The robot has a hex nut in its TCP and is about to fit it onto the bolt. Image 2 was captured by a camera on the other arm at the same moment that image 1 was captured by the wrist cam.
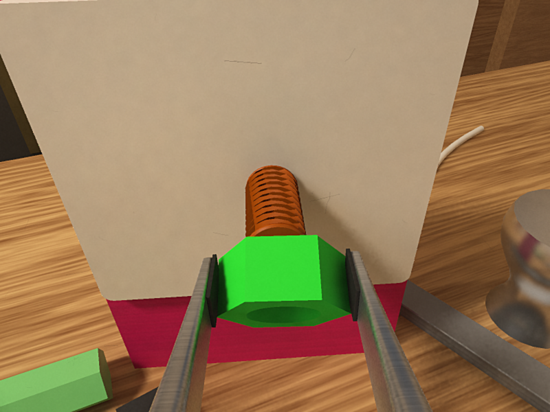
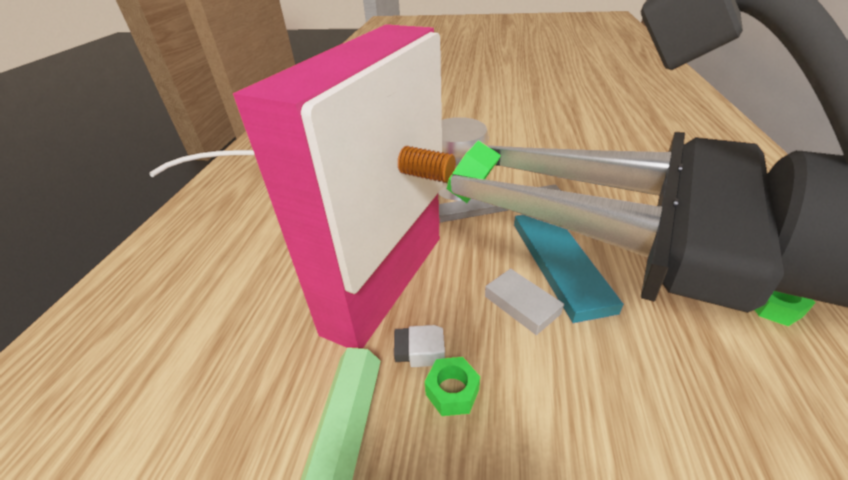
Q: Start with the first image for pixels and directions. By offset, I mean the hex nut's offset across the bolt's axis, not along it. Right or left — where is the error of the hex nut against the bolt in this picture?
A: Right
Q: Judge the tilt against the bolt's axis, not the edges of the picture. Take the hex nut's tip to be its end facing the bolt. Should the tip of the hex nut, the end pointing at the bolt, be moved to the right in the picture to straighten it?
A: No
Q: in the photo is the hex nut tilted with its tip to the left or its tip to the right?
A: right
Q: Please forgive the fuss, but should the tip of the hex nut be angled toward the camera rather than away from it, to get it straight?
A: No
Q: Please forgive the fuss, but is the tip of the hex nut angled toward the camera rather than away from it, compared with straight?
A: Yes
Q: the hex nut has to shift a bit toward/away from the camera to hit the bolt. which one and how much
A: away, 3.8 mm
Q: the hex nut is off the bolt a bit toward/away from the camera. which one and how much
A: toward, 3.8 mm
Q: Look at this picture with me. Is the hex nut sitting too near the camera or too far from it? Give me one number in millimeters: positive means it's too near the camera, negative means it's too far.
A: +3.8 mm
